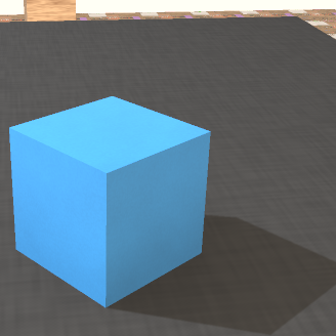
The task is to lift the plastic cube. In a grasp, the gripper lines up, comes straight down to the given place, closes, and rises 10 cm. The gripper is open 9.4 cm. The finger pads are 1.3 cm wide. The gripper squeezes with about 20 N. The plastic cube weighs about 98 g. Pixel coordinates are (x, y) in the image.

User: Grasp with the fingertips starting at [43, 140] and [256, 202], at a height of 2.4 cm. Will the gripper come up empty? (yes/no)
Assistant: no
